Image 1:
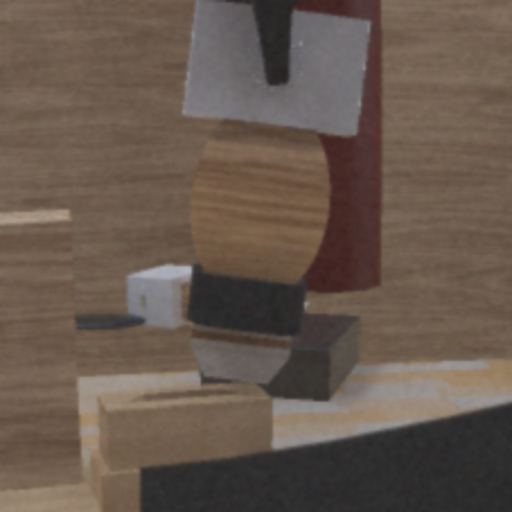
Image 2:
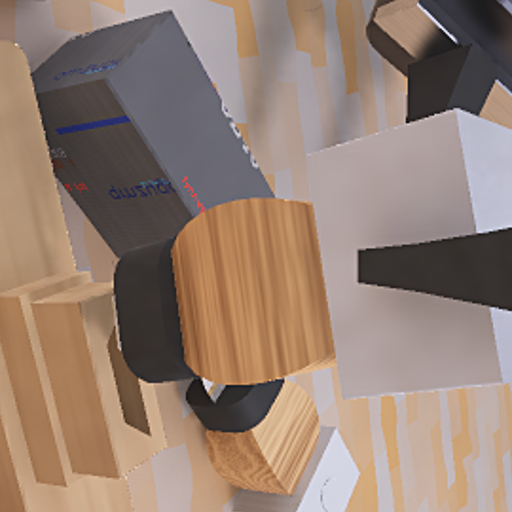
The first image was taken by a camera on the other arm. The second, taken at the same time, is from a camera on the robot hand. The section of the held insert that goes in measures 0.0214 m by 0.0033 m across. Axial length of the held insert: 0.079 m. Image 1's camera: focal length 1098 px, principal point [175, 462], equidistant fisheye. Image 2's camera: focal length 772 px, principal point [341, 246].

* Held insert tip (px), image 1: [236, 379]
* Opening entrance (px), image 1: [183, 394]
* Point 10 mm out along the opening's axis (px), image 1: [182, 349]
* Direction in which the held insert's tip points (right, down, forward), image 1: [-0.11, 0.95, 0.29]
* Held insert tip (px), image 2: [119, 322]
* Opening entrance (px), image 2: [126, 378]
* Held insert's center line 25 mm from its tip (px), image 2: [217, 302]
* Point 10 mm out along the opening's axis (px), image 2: [165, 380]
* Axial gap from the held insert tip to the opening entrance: 2.3 mm
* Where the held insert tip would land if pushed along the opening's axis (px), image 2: [110, 322]
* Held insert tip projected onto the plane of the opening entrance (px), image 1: [236, 389]

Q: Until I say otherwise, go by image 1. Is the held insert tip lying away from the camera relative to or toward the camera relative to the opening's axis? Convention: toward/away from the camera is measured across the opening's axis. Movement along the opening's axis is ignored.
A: Away

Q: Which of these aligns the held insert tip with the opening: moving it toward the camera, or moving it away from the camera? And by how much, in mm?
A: 3.6 mm toward

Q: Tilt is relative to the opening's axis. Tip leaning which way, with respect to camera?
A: Toward the camera.

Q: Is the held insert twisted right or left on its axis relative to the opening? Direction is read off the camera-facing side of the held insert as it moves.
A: Left

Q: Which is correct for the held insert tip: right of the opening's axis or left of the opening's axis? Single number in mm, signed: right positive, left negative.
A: 11.3

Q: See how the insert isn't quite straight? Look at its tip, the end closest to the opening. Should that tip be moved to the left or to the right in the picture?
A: Right

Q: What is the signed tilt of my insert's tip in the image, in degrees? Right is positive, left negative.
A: -8°
